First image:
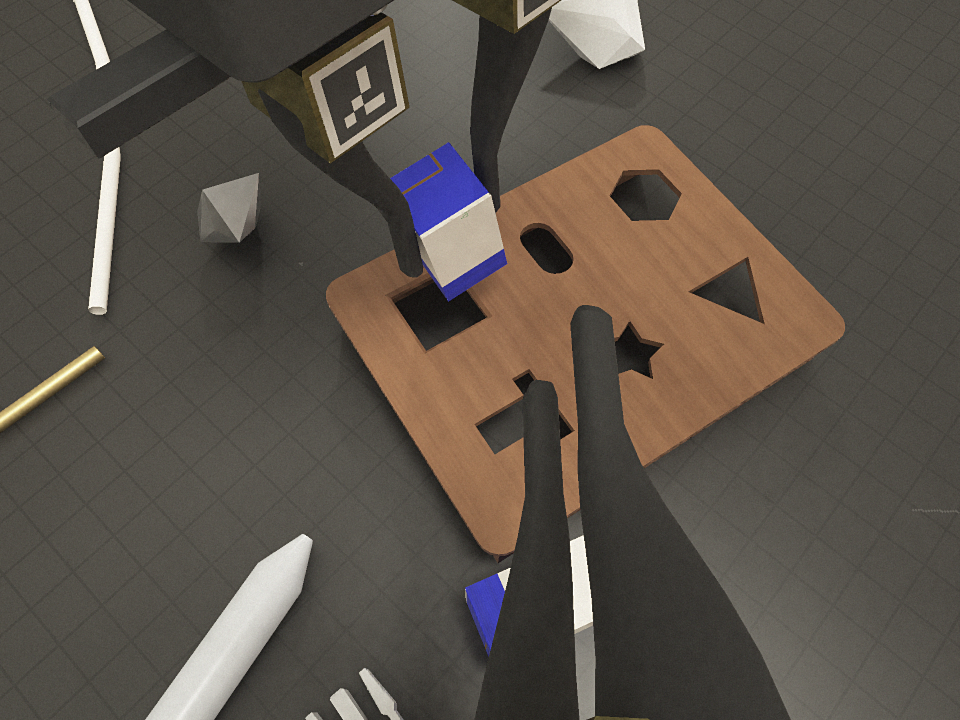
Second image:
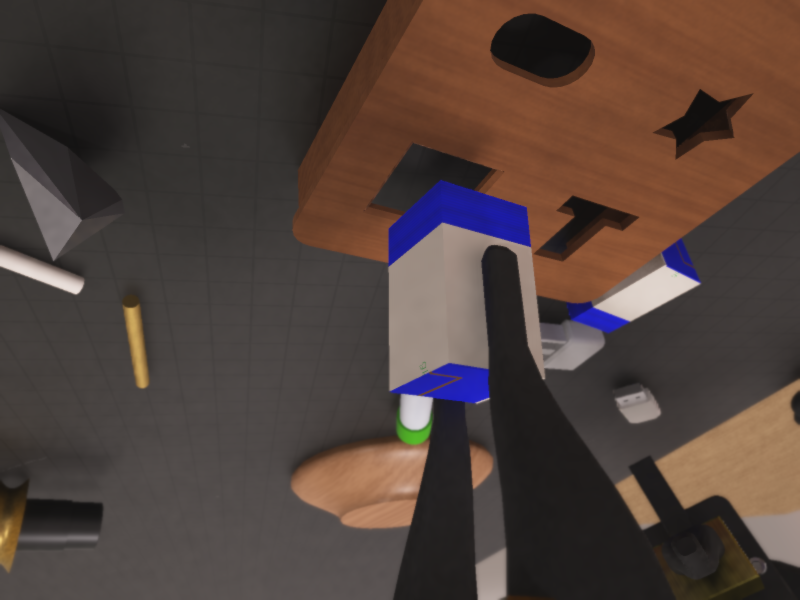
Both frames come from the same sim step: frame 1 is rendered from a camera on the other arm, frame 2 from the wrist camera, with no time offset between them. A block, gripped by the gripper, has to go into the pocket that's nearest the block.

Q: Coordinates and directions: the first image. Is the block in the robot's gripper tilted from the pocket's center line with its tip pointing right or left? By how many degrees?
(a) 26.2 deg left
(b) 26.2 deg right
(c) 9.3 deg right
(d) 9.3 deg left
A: c
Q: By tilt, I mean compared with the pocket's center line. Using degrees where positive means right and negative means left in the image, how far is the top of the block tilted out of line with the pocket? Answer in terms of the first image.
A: -9.3°
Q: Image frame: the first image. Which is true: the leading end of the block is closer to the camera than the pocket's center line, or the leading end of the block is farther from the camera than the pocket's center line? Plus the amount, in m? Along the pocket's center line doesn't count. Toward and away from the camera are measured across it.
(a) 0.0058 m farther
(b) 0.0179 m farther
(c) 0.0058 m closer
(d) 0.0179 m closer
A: a
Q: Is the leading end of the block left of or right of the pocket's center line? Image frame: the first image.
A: Right
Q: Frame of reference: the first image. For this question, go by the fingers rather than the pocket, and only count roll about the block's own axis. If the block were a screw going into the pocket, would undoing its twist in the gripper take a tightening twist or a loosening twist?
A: It would take a loosening twist of 13.6 degrees.
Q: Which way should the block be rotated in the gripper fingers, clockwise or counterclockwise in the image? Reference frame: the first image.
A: Counterclockwise
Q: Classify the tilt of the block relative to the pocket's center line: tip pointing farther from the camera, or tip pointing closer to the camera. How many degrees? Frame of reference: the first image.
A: Farther, 4.4 deg
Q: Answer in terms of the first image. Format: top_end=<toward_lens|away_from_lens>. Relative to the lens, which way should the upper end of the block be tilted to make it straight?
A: top_end=away_from_lens
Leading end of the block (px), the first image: (459, 258)
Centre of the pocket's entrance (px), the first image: (438, 305)
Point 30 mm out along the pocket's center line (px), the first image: (433, 239)
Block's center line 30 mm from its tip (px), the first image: (436, 191)
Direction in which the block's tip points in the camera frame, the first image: [0.15, 0.36, 0.92]
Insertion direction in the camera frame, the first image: [-0.01, 0.44, 0.90]
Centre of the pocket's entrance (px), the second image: (432, 192)
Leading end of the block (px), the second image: (455, 217)
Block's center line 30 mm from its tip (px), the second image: (464, 379)
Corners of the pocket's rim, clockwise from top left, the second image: (413, 146), (498, 173), (447, 230), (368, 210)
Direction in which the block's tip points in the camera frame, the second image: [-0.01, -0.92, 0.39]
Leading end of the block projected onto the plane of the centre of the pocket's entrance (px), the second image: (444, 162)
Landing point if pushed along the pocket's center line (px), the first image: (460, 286)
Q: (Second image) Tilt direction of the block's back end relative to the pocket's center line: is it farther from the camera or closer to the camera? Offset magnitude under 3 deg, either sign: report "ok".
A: Farther
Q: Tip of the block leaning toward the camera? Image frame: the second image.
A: Yes
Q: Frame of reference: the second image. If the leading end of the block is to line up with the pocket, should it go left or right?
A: Left
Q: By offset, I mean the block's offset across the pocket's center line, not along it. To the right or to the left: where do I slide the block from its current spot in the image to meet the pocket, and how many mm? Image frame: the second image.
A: To the left, 3.5 mm
